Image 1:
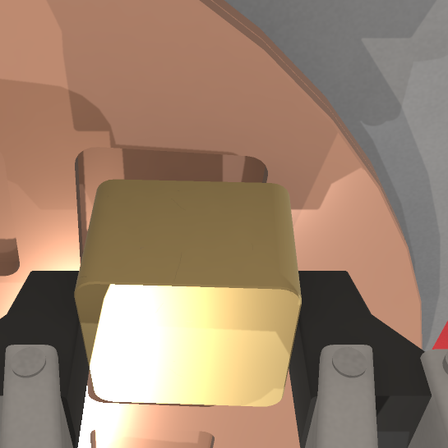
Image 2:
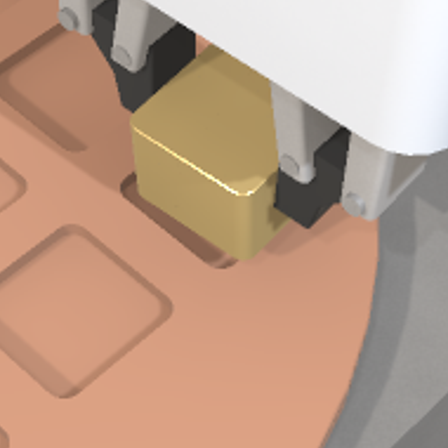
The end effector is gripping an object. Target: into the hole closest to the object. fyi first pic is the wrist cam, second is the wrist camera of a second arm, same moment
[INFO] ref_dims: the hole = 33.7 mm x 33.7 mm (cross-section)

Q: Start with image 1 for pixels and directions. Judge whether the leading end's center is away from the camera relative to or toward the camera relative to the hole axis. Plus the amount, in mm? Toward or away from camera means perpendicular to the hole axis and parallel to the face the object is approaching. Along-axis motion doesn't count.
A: away, 0.1 mm
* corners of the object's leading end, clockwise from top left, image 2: x=131, y=190, x=225, y=103, x=338, y=173, x=246, y=266
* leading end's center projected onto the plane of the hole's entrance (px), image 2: x=234, y=199
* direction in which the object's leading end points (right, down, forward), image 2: [0.01, 0.50, 0.87]
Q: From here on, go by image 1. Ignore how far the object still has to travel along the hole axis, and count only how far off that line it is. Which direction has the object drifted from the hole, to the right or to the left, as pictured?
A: It has drifted to the right.
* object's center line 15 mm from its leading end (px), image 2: x=234, y=135
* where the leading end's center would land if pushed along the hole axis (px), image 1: x=192, y=224
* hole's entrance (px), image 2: x=218, y=188
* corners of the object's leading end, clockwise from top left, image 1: x=94, y=177, x=291, y=182, x=273, y=305, x=111, y=300
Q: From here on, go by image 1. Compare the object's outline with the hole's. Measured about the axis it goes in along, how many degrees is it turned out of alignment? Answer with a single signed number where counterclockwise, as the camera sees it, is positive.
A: +4.3 degrees
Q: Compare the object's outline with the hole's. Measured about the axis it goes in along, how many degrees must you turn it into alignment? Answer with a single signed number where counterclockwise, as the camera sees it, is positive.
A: -4.3 degrees
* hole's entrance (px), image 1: x=168, y=224
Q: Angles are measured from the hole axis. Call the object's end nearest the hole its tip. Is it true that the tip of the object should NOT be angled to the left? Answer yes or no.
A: no
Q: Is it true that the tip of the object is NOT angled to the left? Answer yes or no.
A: yes
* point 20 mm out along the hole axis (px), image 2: x=221, y=127
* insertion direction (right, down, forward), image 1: [0.00, -0.66, 0.75]
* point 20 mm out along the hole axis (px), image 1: x=165, y=306
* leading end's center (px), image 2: x=235, y=181
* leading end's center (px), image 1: x=192, y=247
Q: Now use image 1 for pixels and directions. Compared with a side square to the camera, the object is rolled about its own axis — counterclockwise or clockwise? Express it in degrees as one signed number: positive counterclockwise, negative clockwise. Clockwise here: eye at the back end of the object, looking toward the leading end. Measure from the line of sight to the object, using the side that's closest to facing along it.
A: 1.6
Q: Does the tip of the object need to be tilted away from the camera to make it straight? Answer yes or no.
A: yes
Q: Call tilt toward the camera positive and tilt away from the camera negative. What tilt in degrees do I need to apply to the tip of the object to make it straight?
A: -2.2°
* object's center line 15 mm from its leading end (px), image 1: x=189, y=314
